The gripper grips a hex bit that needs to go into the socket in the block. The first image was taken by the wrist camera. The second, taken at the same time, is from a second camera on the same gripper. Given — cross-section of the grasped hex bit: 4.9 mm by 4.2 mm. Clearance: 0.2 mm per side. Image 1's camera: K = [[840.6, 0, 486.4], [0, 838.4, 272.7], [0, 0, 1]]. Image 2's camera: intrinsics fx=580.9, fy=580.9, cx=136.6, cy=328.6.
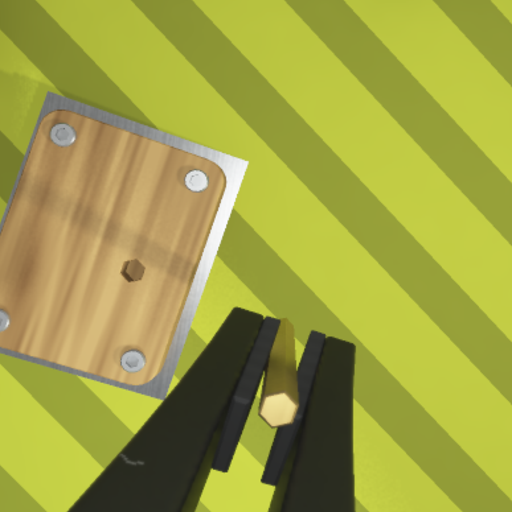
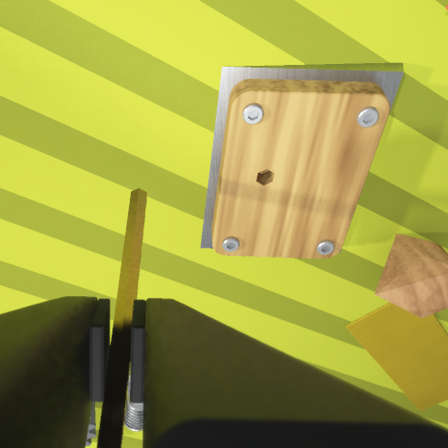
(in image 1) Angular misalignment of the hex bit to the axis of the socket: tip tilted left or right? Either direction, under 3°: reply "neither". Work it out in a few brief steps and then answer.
Tip at (282, 328)
50 mm back along its center line: (280, 365)
If it were straight, that would be at (269, 361)
The difference has a component of 10.9 px right
At about 6.5 px/mm, that's 10.9 / 6.5 = 1.7 mm
Its rear end leans asin(1.7 / 50) = 2° that way, so its tip points left
Answer: neither

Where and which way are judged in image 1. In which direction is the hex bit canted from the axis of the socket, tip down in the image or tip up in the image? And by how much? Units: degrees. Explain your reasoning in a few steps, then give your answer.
Tip at (282, 328)
50 mm back along its center line: (280, 365)
If it were straight, that would be at (269, 361)
The difference has a component of 4.1 px down in the image
At about 6.26 px/mm, that's 4.1 / 6.26 = 0.7 mm
Its rear end leans asin(0.7 / 50) = 1° that way, so its tip points up in the image
Answer: up, 1°

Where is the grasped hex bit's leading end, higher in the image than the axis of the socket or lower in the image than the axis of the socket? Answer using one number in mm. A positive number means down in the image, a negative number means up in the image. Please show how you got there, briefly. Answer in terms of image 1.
Tip at (282, 328), socket at (132, 270)
Gap along the axis ≈ 11.4 mm
Pushed straight in, it lands at (284, 322)
Its miss has a component of 54.4 px down in the image
Scale that way ≈ 4.41 px/mm
Offset = 54.4 / 4.41 = 12.3 mm
Answer: +12.3

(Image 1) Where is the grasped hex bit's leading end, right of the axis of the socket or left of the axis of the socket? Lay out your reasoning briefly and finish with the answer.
Tip at (282, 328), socket at (132, 270)
Gap along the axis ≈ 11.4 mm
Pushed straight in, it lands at (284, 322)
Its miss has a component of 151.4 px right
Scale that way ≈ 4.63 px/mm
Offset = 151.4 / 4.63 = 32.7 mm
Answer: right

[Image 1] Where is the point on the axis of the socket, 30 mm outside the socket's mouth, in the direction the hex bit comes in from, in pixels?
(97, 276)

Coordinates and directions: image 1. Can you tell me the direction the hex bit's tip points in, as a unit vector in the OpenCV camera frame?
[-0.23, -0.05, 0.97]

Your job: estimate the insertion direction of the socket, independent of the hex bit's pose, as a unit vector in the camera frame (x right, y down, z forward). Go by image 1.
[-0.20, -0.04, 0.98]

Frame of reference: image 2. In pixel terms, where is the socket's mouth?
(265, 177)

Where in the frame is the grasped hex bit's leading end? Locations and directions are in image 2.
(139, 195)

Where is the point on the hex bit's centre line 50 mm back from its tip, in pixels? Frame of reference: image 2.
(122, 335)

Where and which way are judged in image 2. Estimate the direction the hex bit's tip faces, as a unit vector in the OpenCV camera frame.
[0.07, -0.74, 0.67]

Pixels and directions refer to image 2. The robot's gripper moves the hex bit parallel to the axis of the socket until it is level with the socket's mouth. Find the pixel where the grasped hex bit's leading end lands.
(140, 171)

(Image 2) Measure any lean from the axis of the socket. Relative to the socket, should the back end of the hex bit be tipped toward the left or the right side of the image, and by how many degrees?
Toward the right side, 2 degrees
